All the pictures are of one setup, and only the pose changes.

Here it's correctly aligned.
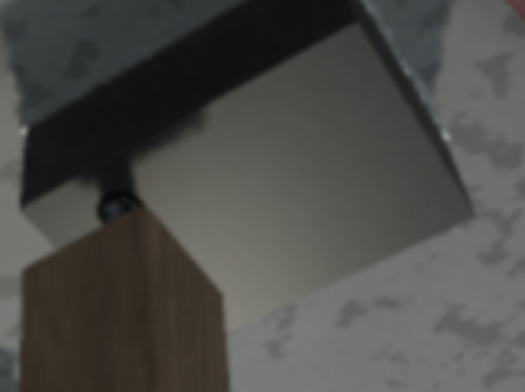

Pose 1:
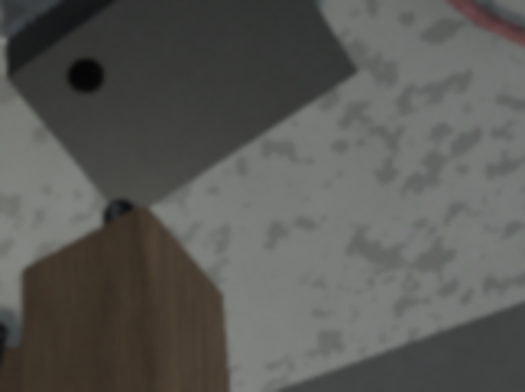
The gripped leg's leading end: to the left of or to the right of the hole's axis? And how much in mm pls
right, 1 mm
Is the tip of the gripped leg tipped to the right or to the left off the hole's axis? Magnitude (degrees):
right, 6 deg
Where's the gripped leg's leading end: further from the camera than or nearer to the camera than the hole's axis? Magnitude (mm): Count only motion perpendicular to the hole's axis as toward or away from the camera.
nearer, 1 mm
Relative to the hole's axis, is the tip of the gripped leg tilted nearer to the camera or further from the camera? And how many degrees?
nearer, 9 deg
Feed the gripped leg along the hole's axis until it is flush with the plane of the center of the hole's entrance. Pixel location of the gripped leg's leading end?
[91, 69]
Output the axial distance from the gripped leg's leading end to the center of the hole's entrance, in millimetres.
59 mm

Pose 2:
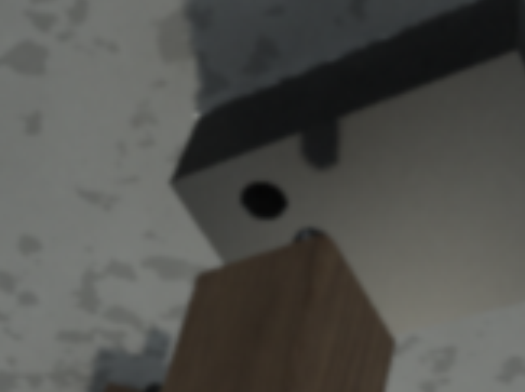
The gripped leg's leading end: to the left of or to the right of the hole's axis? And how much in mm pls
right, 9 mm
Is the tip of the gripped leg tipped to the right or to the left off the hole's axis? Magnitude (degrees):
0 deg
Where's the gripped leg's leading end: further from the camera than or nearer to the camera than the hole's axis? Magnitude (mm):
nearer, 2 mm
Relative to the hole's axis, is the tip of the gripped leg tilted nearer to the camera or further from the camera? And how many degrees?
0 deg
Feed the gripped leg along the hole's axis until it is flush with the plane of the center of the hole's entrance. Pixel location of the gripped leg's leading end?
[321, 208]
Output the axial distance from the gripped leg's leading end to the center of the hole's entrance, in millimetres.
9 mm
